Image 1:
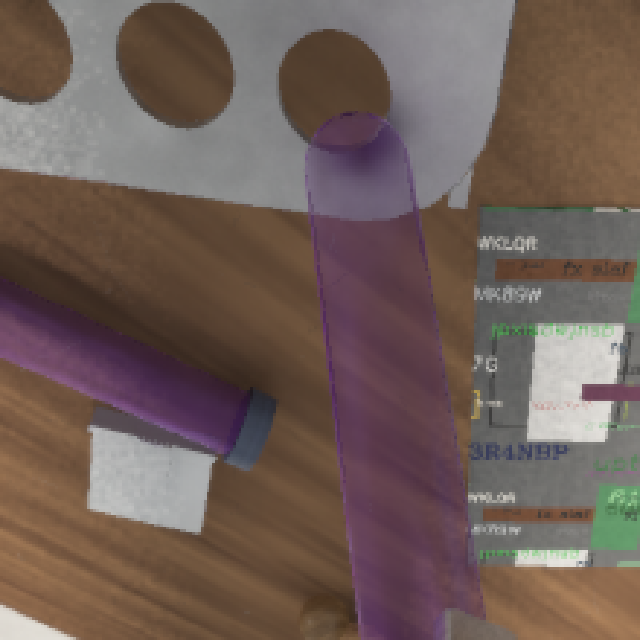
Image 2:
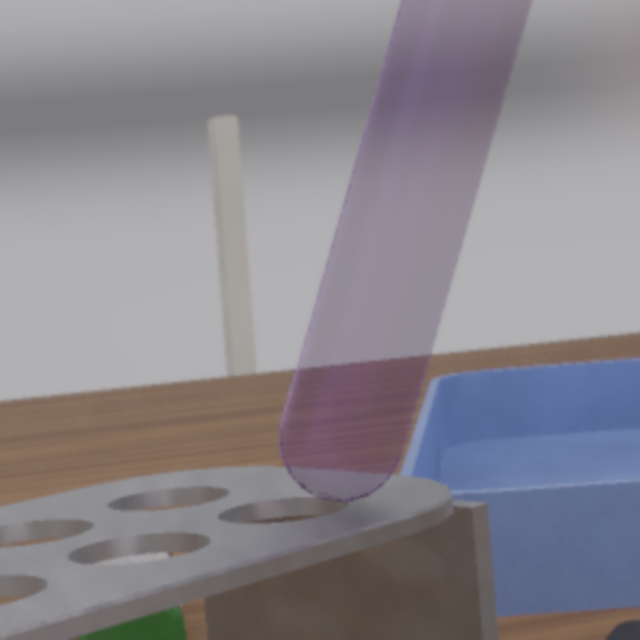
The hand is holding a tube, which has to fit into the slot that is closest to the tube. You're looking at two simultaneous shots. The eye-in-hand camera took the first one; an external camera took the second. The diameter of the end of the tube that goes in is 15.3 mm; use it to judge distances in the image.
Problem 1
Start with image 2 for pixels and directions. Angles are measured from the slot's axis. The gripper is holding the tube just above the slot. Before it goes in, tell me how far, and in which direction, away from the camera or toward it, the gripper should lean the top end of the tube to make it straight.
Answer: 6 degrees, away from the camera
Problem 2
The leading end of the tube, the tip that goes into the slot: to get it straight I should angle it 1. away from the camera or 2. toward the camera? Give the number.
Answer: 2
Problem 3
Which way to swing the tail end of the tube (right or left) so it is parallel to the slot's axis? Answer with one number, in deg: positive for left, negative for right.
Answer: +20
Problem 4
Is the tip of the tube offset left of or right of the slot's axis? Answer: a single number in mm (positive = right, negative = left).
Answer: +5.2
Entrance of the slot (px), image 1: (334, 93)
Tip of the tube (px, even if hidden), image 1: (352, 132)
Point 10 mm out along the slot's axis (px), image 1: (328, 124)
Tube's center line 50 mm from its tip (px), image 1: (394, 426)
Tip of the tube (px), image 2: (324, 496)
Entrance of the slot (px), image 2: (283, 509)
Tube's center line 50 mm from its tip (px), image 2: (436, 106)
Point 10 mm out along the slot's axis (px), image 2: (277, 428)
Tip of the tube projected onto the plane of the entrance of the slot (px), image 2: (325, 507)
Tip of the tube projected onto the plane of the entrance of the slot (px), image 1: (353, 129)
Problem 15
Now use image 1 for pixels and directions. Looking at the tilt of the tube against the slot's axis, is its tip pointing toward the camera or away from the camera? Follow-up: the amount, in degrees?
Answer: Toward, 17 degrees
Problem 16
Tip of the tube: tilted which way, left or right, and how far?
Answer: 12° to the left
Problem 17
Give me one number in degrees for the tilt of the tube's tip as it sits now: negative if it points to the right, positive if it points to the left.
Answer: +12°
